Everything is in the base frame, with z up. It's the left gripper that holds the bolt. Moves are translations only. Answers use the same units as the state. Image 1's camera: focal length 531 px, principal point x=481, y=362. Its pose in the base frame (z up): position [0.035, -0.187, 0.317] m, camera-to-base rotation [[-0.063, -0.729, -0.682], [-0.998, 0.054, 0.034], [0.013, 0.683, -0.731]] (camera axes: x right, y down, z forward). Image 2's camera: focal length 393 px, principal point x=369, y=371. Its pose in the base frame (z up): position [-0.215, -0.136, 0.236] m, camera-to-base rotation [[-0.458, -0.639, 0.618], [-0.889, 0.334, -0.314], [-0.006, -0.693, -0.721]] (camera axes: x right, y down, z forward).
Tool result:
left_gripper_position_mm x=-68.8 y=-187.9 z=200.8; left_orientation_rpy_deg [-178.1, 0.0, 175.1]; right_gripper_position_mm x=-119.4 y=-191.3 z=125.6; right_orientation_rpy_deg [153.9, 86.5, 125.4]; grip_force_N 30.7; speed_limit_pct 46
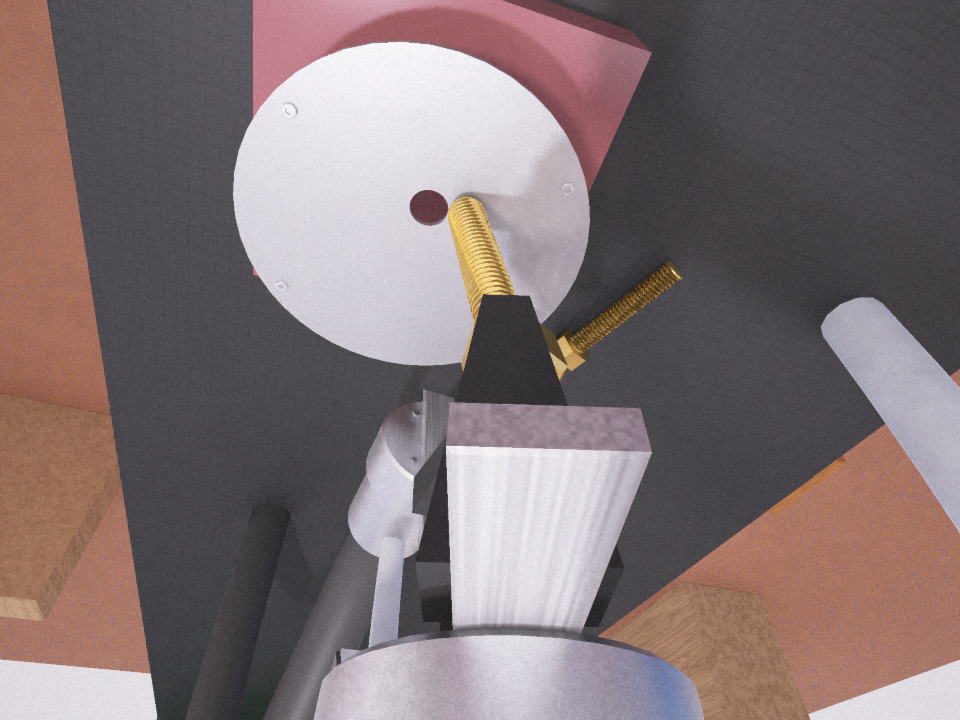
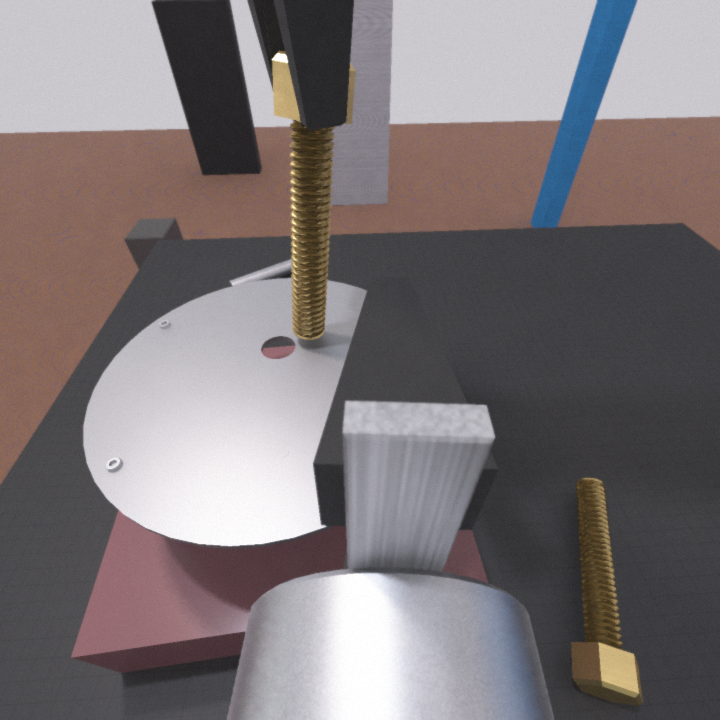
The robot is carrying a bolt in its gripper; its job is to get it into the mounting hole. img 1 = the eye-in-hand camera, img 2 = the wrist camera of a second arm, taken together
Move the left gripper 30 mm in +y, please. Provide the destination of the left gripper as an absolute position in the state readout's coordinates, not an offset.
x=-68.8 y=-157.9 z=200.8
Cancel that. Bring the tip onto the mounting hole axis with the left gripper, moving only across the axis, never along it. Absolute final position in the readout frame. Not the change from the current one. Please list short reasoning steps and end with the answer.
Now at x=-68.8 y=-187.9 z=200.8
Move by x=1.2 y=15.8 z=0.0
x: -68.8 + 1.2 = -67.6
y: -187.9 + 15.8 = -172.1
z: 200.8 + 0.0 = 200.8
Final answer: x=-67.6 y=-172.1 z=200.8
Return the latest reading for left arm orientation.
[-178.1, 0.0, 175.1]
